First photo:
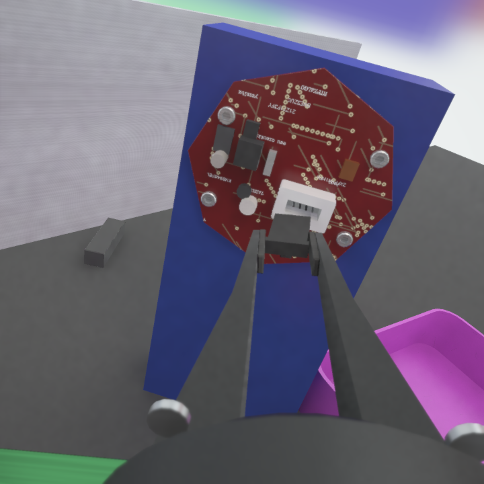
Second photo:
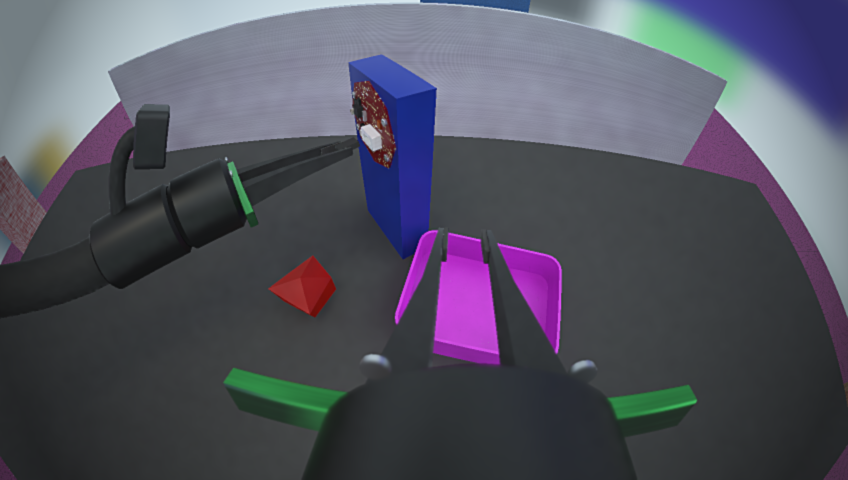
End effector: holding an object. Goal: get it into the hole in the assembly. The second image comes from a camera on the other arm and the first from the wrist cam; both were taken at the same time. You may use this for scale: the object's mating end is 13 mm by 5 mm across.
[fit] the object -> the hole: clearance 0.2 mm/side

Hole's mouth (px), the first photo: (302, 210)
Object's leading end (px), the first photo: (292, 220)
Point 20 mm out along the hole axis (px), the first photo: (300, 235)
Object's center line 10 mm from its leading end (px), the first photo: (289, 235)
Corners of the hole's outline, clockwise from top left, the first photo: (287, 199), (321, 209), (317, 221), (283, 211)
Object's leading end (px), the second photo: (357, 141)
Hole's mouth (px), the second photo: (366, 139)
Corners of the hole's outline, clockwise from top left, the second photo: (363, 132), (370, 140), (370, 145), (363, 137)
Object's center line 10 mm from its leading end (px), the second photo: (346, 146)
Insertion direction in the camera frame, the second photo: [0.84, -0.42, 0.34]
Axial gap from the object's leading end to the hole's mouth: 8.0 mm
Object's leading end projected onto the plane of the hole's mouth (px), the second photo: (365, 138)
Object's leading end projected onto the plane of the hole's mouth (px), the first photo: (293, 211)
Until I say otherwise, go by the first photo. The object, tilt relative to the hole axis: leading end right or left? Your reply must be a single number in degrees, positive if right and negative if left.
+2
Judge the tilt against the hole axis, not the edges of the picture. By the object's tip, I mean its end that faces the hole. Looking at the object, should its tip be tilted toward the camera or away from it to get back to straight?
away
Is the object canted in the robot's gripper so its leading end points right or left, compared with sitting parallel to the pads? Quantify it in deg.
8 degrees right
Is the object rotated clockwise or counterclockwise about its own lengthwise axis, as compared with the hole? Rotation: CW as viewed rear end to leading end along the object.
Counterclockwise
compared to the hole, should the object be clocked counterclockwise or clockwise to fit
clockwise
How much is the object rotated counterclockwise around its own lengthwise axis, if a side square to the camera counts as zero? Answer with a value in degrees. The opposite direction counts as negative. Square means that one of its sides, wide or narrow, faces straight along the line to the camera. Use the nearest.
+8
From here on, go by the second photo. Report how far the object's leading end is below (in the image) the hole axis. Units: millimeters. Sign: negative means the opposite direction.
-0.8
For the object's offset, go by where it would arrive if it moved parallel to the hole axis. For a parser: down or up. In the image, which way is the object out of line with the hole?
up
